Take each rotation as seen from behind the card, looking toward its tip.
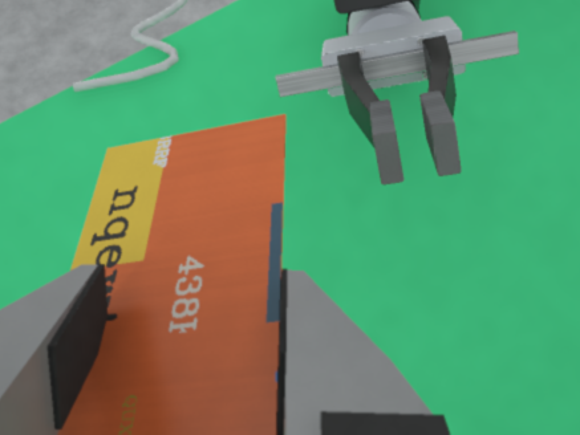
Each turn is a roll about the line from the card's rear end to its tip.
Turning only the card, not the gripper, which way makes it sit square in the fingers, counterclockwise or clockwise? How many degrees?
Clockwise, 18°
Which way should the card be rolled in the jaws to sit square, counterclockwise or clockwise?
Clockwise
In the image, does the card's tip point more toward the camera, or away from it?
Away
